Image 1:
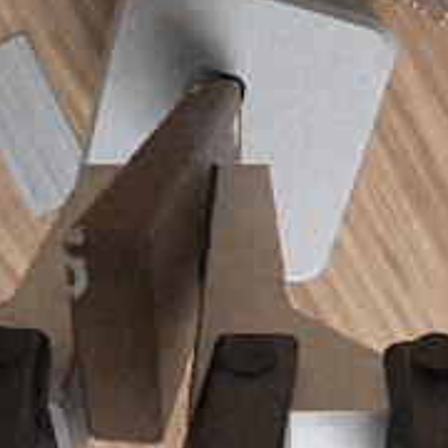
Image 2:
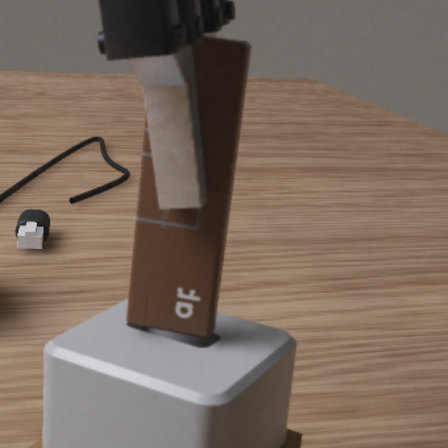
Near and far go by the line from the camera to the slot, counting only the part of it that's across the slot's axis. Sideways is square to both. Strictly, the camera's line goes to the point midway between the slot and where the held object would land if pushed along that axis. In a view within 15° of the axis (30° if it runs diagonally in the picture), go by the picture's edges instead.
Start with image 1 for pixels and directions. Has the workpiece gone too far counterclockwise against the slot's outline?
Yes
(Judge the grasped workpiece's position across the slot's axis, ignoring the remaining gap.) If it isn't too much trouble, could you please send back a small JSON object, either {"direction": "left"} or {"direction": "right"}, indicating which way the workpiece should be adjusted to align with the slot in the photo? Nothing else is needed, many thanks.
{"direction": "left"}
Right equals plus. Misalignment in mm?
3 mm
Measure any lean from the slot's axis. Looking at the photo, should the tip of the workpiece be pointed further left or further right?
It should be pointed further left.
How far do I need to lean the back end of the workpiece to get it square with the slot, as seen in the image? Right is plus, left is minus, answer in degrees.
3°
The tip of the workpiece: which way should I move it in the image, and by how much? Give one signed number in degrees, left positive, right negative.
3°
